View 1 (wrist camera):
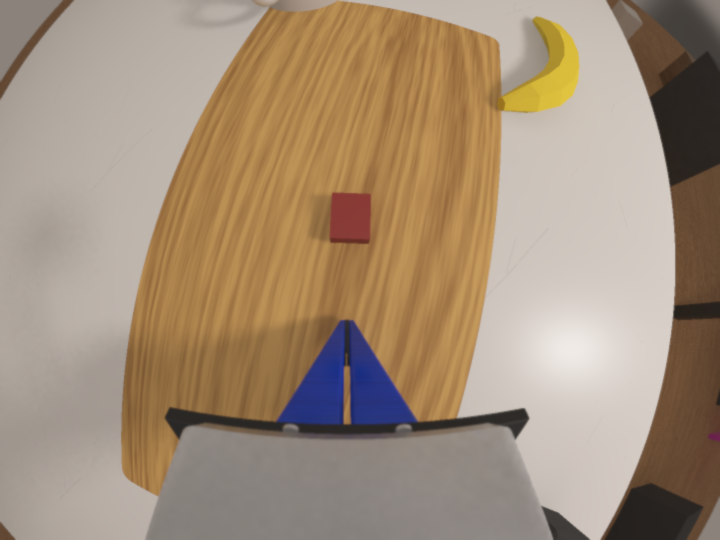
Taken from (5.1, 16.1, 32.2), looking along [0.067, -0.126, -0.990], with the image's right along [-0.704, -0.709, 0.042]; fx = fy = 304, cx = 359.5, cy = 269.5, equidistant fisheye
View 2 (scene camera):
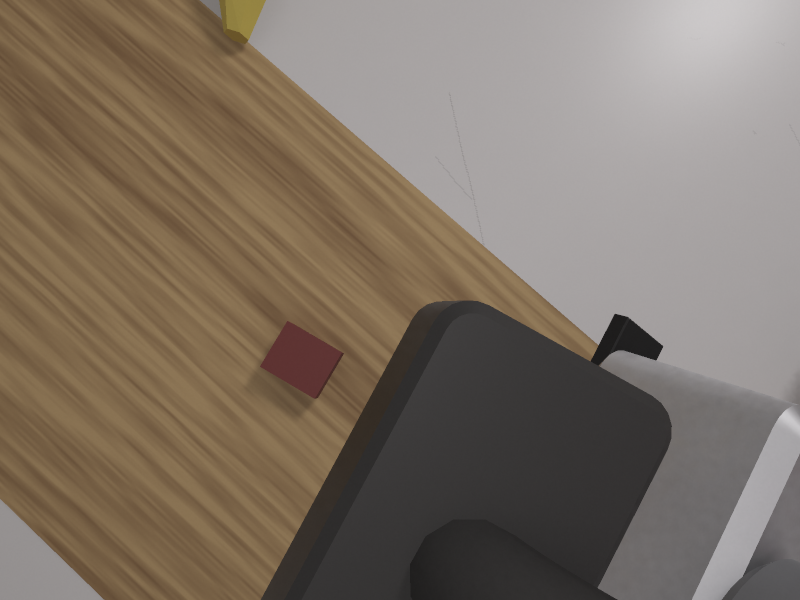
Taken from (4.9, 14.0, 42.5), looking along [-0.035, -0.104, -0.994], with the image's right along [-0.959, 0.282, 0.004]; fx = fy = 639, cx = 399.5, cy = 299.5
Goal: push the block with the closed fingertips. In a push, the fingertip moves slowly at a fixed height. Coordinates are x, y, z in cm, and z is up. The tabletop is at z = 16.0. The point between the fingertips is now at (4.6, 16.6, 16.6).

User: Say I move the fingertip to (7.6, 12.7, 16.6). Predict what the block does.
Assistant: It slides, and turns counterclockwise by about 10° (seen from above).

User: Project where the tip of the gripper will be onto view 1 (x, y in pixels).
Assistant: (359, 230)

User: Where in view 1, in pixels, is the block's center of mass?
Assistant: (350, 218)
